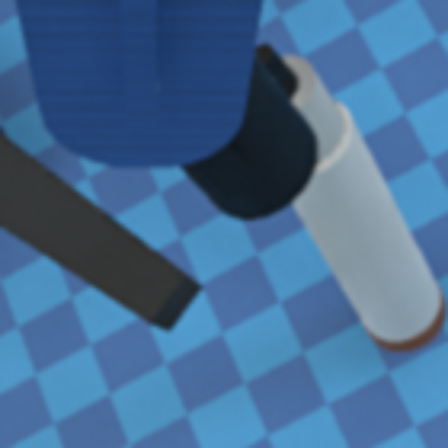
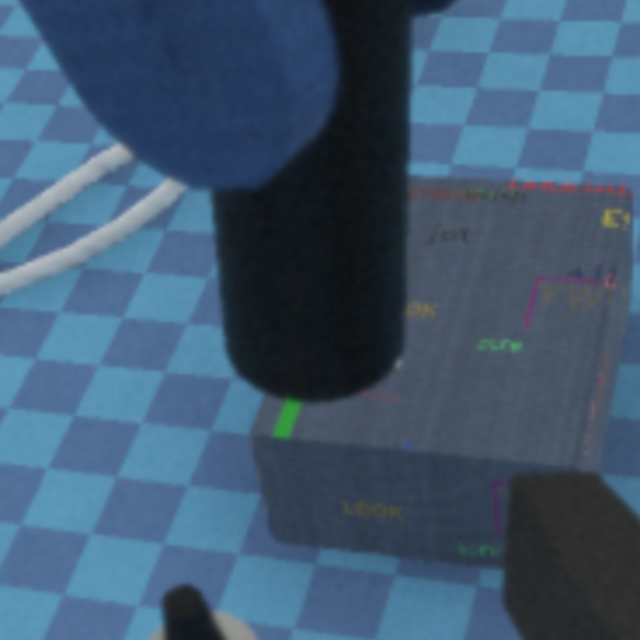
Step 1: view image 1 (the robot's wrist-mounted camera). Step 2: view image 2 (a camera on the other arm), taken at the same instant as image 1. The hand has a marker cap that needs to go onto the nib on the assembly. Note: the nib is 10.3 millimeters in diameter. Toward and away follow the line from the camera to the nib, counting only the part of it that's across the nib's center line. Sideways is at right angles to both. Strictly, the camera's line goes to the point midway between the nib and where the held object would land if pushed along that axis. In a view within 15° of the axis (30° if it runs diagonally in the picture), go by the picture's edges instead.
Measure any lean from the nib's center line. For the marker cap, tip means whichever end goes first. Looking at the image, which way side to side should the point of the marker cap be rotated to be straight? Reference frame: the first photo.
Left
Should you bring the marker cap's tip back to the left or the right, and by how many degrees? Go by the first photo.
The left, 6°
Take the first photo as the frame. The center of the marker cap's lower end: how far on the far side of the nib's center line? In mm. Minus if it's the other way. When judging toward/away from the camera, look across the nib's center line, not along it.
-21
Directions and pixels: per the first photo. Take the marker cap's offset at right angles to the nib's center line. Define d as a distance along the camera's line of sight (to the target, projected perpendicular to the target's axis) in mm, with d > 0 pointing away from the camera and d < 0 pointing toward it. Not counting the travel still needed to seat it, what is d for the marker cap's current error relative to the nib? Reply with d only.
-21
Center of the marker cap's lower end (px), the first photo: (263, 166)
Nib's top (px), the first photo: (261, 54)
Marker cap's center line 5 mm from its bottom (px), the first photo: (244, 144)
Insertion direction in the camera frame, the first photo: [0.37, 0.37, 0.85]
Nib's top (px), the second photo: (182, 601)
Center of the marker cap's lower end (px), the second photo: (314, 338)
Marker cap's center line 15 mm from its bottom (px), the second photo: (309, 187)
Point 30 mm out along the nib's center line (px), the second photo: (93, 287)
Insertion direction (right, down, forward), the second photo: [0.15, 0.69, 0.71]
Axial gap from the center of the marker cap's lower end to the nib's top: 7 mm
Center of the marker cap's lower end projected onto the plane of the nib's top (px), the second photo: (325, 406)
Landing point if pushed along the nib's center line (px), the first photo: (283, 200)
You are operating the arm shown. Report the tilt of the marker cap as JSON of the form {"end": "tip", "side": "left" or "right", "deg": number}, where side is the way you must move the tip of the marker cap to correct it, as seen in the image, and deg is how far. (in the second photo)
{"end": "tip", "side": "right", "deg": 5}
